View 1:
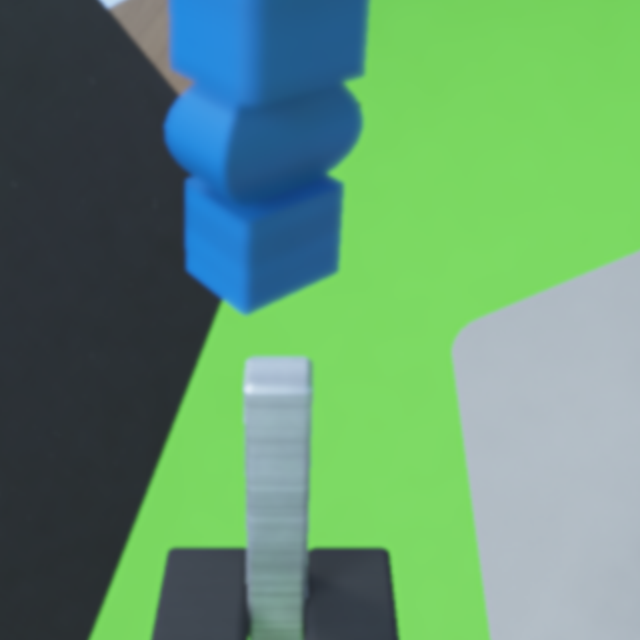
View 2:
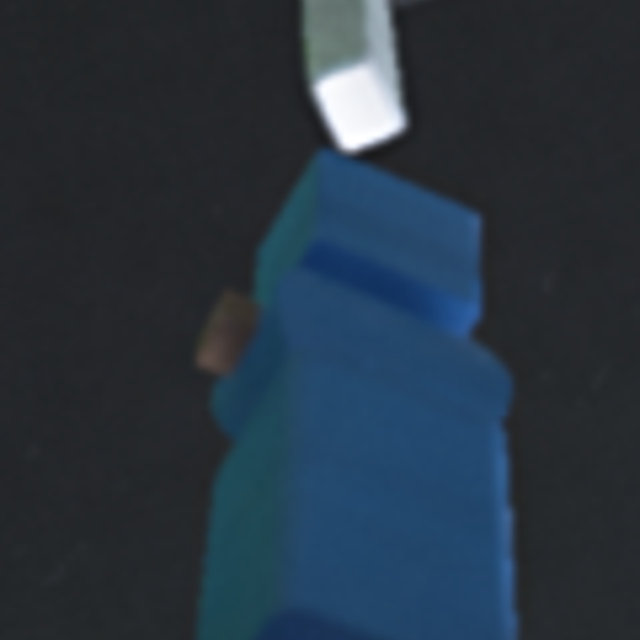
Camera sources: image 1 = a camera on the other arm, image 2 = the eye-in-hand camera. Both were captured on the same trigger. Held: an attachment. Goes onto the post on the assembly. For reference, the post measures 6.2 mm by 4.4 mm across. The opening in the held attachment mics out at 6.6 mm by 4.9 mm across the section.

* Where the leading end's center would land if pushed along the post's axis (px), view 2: [357, 127]
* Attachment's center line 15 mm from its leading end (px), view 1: [267, 108]
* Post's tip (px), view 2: [356, 107]
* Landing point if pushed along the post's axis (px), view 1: [263, 366]
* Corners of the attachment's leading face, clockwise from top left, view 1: [183, 270], [278, 232], [341, 273], [244, 319]
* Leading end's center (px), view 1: [263, 271]
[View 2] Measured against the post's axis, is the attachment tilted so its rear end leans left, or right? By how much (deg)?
5° left
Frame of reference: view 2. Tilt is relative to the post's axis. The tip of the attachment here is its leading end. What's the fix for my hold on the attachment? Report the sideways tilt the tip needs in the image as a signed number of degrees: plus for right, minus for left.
-5°
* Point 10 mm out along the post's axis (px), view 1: [279, 282]
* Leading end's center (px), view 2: [367, 232]
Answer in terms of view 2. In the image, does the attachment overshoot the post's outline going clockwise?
No.
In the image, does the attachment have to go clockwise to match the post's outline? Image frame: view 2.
Yes.
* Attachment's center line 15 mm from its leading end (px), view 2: [361, 414]
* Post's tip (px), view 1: [279, 370]
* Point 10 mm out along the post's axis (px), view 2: [365, 203]
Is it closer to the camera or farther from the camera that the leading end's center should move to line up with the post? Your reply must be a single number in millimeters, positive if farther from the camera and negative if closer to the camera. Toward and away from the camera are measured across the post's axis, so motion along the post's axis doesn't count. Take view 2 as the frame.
-1
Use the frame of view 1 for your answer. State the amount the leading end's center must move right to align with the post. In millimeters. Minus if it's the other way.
1
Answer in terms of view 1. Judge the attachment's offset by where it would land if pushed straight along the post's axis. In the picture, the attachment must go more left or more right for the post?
More right
